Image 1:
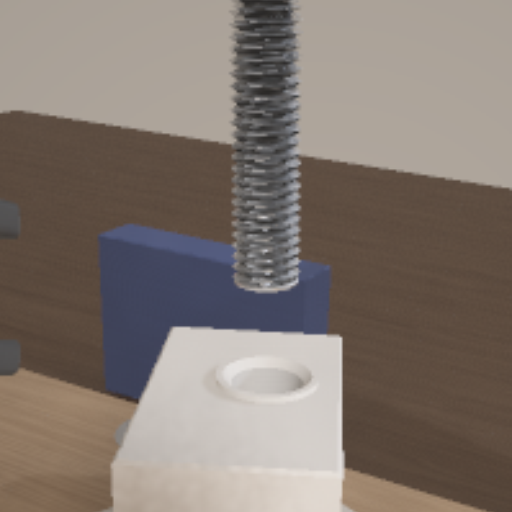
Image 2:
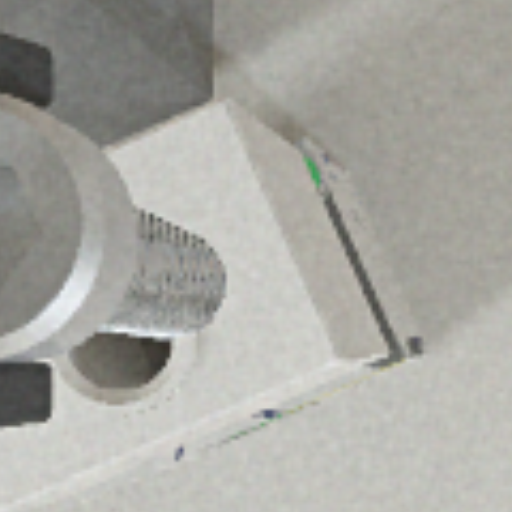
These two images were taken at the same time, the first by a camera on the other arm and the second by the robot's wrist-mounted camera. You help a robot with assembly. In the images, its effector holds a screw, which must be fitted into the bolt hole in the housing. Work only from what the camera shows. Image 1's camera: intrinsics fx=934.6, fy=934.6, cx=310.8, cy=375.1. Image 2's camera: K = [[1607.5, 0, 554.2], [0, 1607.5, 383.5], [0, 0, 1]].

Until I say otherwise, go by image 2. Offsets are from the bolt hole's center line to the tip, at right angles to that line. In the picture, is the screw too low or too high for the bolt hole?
It's too high in the picture.

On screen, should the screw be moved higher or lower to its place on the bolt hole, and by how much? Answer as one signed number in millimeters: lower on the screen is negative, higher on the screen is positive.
-7.6 mm

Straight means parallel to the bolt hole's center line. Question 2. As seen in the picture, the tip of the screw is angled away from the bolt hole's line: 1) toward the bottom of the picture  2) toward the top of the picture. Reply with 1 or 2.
1

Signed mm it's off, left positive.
-12.7 mm

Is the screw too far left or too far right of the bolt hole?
right

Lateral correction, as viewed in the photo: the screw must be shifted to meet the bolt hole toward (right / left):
Left
